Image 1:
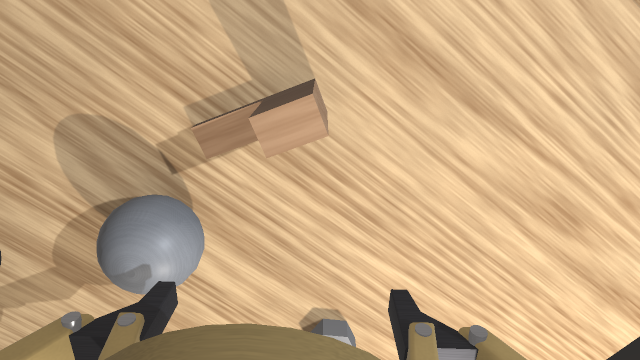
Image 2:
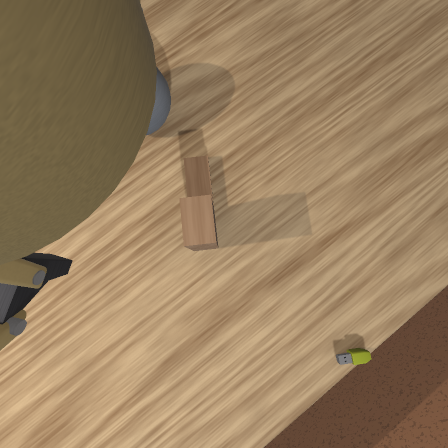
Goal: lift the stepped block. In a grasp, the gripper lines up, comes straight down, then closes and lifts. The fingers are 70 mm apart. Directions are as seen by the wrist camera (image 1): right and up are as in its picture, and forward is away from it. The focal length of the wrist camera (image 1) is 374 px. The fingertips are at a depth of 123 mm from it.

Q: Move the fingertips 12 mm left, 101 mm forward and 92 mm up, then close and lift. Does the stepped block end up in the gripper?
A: No.

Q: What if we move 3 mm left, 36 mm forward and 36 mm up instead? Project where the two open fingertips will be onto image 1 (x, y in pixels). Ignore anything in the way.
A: (201, 183) and (366, 189)

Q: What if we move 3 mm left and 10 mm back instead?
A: (155, 302) and (386, 310)

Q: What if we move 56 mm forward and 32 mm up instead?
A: (221, 191) and (367, 197)

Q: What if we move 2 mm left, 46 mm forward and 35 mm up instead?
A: (211, 184) and (365, 189)

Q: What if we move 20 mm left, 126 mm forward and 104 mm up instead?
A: (219, 80) and (323, 84)

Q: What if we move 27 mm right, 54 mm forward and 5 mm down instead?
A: (277, 270) and (424, 275)

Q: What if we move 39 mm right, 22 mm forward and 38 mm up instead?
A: (299, 177) and (480, 184)

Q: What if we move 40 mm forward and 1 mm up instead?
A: (211, 263) and (372, 268)
